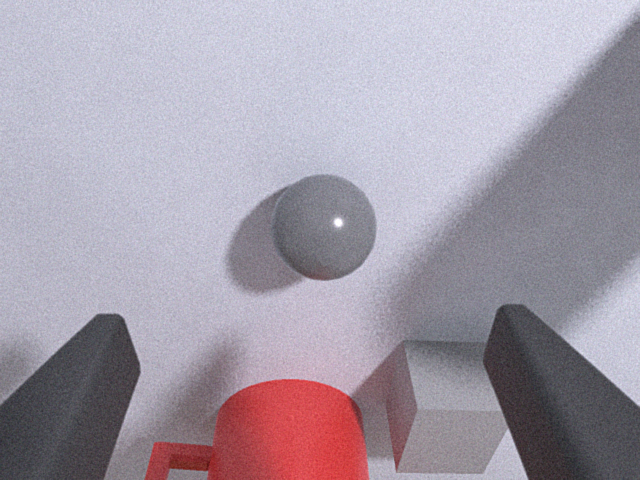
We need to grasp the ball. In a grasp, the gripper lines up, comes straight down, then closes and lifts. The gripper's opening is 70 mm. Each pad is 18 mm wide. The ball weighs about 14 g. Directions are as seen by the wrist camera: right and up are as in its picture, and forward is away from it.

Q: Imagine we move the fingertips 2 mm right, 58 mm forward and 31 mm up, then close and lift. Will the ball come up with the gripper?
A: Yes.

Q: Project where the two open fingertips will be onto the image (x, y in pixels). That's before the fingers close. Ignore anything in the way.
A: [210, 204] and [431, 200]

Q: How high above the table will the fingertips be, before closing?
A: 21 mm
